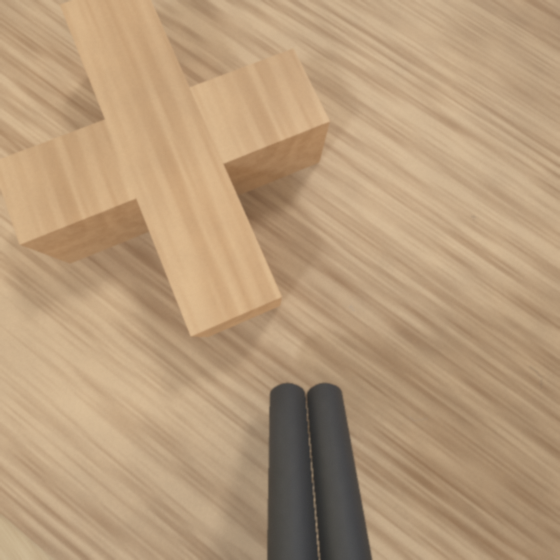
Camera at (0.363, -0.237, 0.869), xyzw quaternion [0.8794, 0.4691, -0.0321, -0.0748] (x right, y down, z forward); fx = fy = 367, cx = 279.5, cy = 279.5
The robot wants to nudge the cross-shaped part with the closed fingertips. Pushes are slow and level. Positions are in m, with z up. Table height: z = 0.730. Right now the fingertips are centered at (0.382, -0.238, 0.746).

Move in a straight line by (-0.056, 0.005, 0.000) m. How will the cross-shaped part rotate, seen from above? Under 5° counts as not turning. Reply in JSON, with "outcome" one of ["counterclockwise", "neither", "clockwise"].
{"outcome": "neither"}

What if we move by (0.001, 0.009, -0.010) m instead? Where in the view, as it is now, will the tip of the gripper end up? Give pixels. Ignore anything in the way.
(326, 375)

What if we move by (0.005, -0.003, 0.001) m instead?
(306, 409)
